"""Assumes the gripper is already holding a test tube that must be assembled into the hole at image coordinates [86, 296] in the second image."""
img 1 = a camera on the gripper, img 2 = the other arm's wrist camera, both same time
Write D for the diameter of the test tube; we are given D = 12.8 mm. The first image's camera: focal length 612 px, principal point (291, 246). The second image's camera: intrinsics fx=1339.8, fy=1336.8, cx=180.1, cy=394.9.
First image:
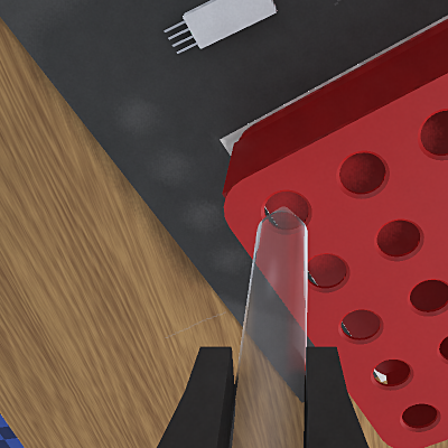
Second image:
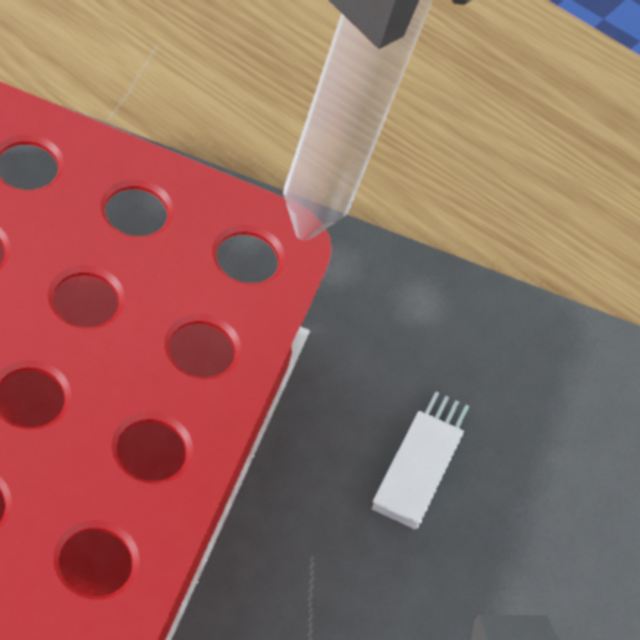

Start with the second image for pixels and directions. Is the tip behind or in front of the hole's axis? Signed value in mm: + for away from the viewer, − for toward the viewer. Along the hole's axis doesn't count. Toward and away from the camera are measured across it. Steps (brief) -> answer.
The second image: tip at (303, 234), hole at (86, 296)
The first image: tip at (283, 211), hole at (398, 240)
Let g be the gap along the axis, d the offset away from the second image's camera, and s the offset to the right in the second image
s ≈ 39.3 mm
In the second image it looks 17.5 mm out along the axis: 0.57 g + 0.82 d - 0.1 s = 17.5
In the first image it looks -27.5 mm across the axis (right is positive): -0.91 d - 0.4 s = -27.5
Solving: g = 19.0 mm, d = 12.9 mm
Answer: 12.9
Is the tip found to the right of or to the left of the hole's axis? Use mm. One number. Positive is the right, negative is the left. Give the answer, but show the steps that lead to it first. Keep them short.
Tip at (303, 234), hole at (86, 296)
Gap along the axis ≈ 19.9 mm
Pushed straight in, it lands at (284, 291)
Its miss has a component of 191.2 px to the right
Scale that way ≈ 4.87 px/mm
Offset = 191.2 / 4.87 = 39.3 mm
Answer: 39.3
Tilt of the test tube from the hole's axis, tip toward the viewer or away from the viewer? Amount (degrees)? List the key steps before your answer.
If it were straight, the test tube would be seen about 39° from end-on
It's seen about 40° from end-on
Its tail end leans 40 - 39 = 1° away from the viewer, so its tip points toward the viewer
Answer: toward, 1°
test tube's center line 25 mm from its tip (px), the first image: (279, 264)
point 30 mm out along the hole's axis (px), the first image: (414, 299)
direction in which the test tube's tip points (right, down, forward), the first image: [0.03, -0.53, 0.84]
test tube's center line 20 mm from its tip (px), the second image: (328, 167)
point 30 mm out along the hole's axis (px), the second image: (97, 204)
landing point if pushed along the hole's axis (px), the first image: (285, 178)
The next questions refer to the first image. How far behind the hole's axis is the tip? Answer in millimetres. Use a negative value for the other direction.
-26.4
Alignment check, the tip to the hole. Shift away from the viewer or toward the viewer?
away
